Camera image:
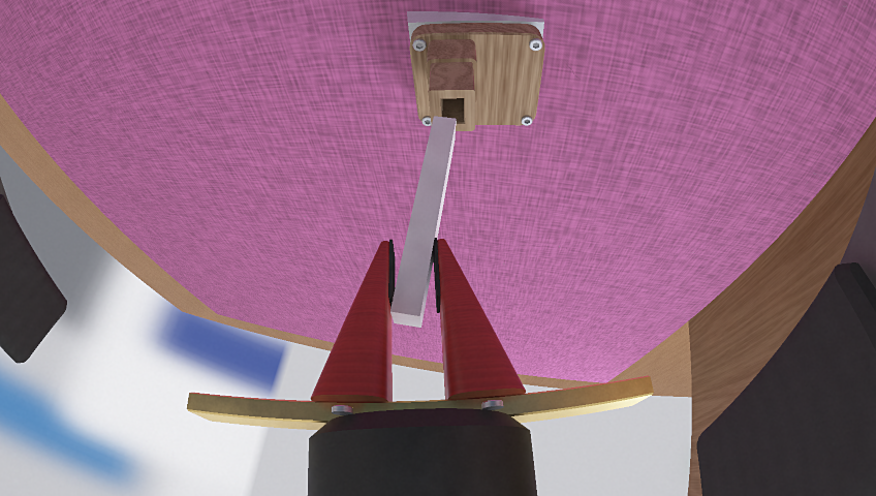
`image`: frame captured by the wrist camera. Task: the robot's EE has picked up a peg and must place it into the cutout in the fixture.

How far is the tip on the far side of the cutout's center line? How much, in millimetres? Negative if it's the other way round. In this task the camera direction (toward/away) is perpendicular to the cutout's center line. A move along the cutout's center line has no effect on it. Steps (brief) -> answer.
Tip at (444, 128), cutout at (452, 111)
Gap along the axis ≈ 11.3 mm
Pushed straight in, it lands at (445, 111)
Its miss has a component of 0.2 px to the far side
Scale that way ≈ 1.77 px/mm
Offset = 0.2 / 1.77 = 0.1 mm
So: 0.1
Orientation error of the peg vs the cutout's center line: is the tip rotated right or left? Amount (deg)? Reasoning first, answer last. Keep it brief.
Tip at (444, 128)
50 mm back along its center line: (423, 230)
If it were straight, that would be at (442, 225)
The difference has a component of 18.4 px left
At about 2.93 px/mm, that's 18.4 / 2.93 = 6.3 mm
Its back end leans asin(6.3 / 50) = 7° that way, so its tip points right
So: 7 degrees right
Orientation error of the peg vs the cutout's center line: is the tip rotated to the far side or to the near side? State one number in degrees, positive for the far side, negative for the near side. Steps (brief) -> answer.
Tip at (444, 128)
50 mm back along its center line: (423, 230)
If it were straight, that would be at (442, 225)
The difference has a component of 6.9 px to the far side
At about 1.67 px/mm, that's 6.9 / 1.67 = 4.1 mm
Its back end leans asin(4.1 / 50) = 5° that way, so its tip points to the near side
So: -5
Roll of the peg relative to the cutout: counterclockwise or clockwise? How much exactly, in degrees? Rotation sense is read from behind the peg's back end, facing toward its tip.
4 degrees clockwise
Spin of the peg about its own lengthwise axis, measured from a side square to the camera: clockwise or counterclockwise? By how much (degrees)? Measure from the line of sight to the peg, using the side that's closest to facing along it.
7 degrees counterclockwise
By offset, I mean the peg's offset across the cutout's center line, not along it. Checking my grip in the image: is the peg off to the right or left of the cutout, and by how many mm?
Left, 3.2 mm
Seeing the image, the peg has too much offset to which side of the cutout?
The left
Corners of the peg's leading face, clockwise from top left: (433, 116), (456, 118), (454, 139), (433, 137)
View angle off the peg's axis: 46 degrees
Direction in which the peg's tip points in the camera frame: [0.16, -0.88, 0.44]
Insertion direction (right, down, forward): [0.04, -0.85, 0.52]
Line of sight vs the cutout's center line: 38 degrees
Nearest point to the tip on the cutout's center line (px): (452, 128)
